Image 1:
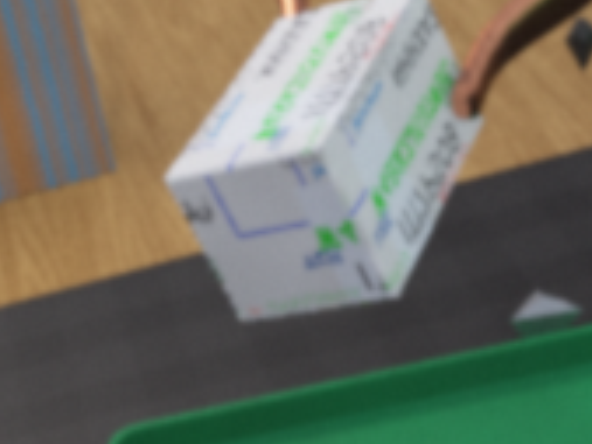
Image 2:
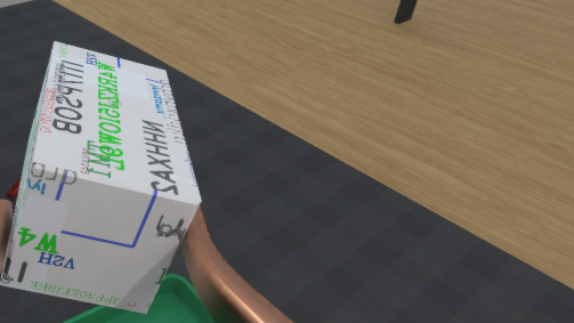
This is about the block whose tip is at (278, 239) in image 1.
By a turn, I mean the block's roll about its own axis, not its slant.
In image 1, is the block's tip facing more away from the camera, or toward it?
toward
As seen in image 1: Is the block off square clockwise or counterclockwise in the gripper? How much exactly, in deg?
counterclockwise, 15.8°
